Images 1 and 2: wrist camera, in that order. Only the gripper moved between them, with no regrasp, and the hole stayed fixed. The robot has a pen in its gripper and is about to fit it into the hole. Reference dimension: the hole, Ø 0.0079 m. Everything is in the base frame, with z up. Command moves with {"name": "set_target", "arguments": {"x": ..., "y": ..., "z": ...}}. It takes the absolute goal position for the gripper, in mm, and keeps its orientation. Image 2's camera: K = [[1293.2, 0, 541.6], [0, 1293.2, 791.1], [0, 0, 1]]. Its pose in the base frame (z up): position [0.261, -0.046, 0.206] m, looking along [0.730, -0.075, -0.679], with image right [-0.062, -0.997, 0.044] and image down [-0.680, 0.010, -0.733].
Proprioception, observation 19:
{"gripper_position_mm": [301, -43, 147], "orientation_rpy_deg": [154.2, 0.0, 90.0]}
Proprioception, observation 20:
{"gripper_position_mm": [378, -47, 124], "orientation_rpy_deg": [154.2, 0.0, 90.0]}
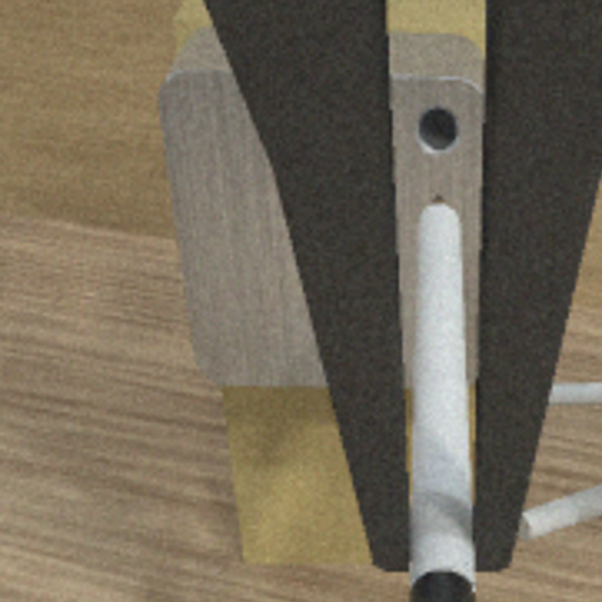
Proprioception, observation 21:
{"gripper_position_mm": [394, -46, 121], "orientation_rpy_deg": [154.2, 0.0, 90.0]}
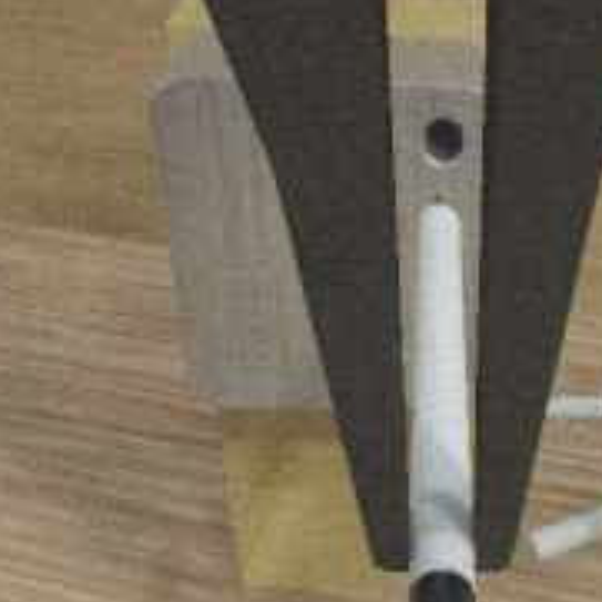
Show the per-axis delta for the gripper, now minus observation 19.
[93, -3, -26]

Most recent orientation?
[154.2, 0.0, 90.0]
